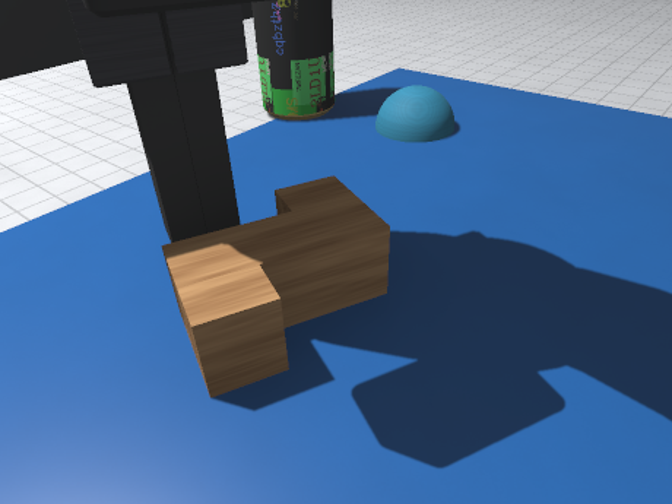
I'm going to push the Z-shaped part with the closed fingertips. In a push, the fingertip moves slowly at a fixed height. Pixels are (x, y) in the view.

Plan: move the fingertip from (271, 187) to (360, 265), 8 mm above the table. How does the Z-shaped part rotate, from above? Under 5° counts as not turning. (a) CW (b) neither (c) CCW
a
